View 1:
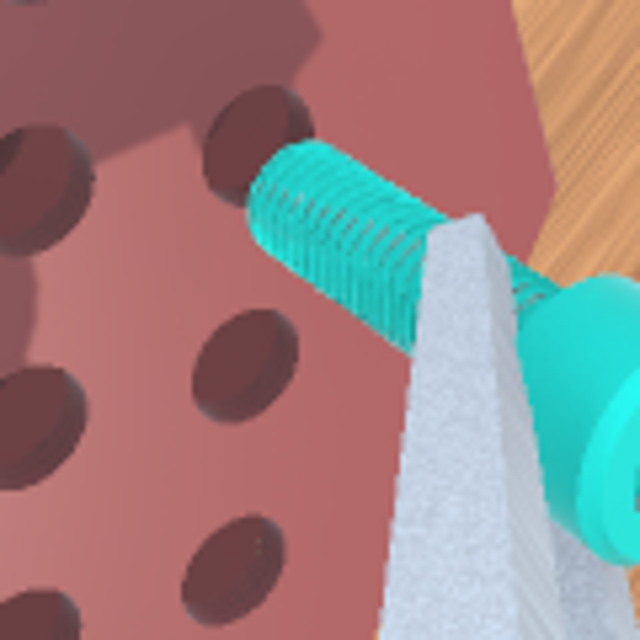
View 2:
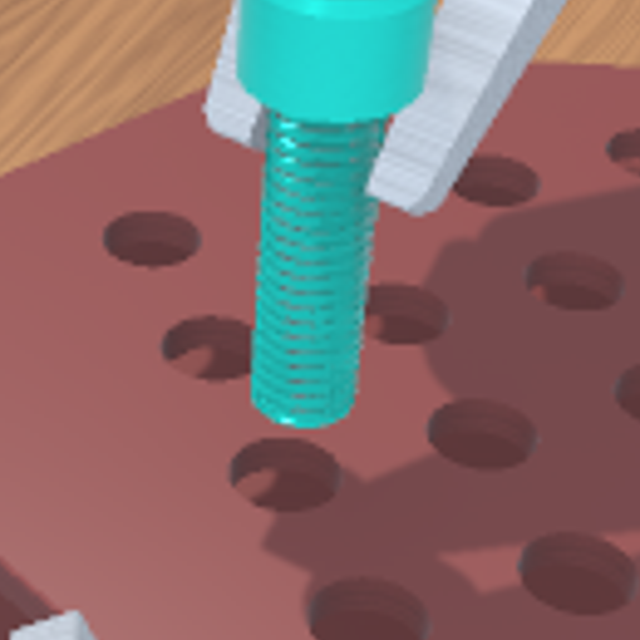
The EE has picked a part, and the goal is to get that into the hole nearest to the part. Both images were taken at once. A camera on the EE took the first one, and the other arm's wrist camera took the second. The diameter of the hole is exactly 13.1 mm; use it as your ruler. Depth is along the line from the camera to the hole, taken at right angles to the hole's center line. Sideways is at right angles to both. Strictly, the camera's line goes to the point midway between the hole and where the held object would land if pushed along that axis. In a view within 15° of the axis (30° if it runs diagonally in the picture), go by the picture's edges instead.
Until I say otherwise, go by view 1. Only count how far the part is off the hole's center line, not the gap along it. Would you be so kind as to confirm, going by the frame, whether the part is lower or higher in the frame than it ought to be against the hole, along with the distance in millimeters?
Lower, 2.0 mm
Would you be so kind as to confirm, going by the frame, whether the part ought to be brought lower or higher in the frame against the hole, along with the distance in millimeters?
Higher, 2.0 mm
